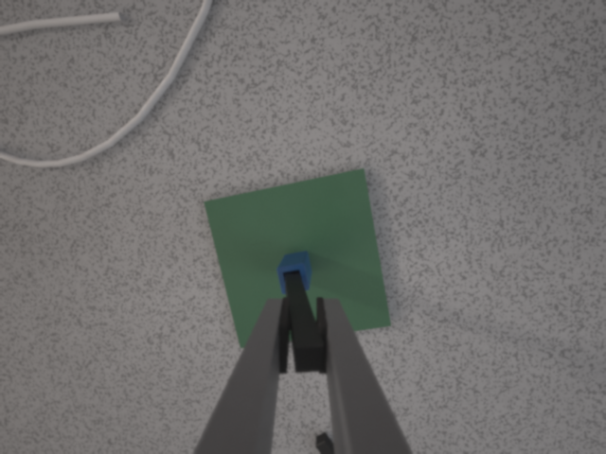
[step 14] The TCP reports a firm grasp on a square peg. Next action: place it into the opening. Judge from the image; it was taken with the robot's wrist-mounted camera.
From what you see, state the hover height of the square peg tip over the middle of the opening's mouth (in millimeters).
0.8 mm
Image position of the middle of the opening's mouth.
(292, 279)
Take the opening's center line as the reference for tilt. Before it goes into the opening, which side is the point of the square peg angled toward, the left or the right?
It's angled toward the left.
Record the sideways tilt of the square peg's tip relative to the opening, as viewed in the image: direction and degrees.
Left, 9°
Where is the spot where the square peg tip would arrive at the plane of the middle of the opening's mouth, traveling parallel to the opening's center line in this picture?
(292, 280)
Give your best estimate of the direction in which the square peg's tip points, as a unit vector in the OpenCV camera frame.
[-0.10, -0.11, 0.99]
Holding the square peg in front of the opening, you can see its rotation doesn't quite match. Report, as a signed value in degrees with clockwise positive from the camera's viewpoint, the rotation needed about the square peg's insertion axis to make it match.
-12 degrees
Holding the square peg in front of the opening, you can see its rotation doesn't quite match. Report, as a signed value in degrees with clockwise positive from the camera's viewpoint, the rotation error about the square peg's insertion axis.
+12 degrees
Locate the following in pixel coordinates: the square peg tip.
(292, 281)
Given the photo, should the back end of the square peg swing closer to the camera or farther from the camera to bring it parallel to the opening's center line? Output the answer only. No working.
Farther
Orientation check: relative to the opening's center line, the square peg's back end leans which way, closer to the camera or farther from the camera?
Closer
